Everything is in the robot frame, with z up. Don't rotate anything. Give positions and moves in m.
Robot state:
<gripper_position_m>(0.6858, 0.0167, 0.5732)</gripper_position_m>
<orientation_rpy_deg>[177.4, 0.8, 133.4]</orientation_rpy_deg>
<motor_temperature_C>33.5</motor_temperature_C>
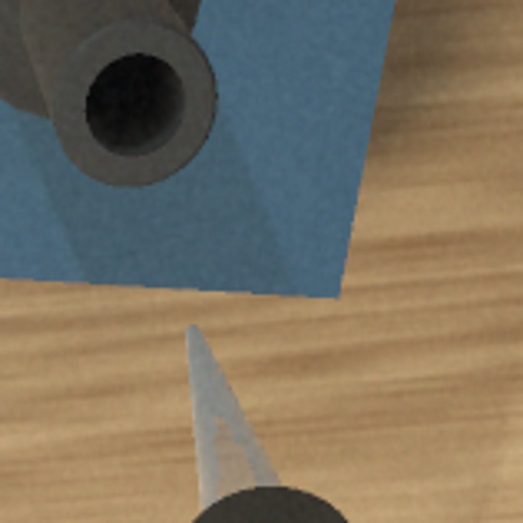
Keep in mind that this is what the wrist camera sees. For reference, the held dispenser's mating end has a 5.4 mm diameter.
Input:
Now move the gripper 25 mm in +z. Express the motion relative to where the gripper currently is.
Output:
(0.0000, 0.0000, 0.0250)

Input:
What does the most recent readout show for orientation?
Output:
[177.4, 0.8, 133.4]
